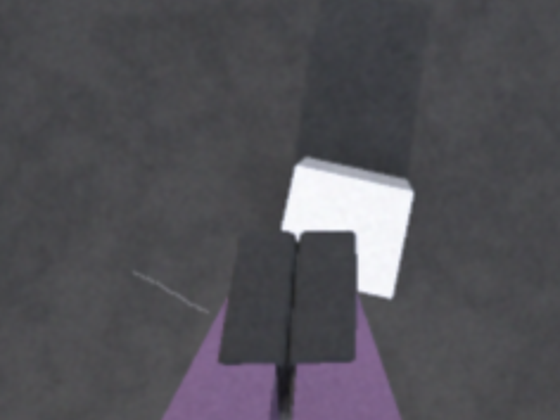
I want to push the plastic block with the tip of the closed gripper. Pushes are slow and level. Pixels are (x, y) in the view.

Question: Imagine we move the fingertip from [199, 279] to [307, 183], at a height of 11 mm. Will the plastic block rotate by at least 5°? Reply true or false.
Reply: true
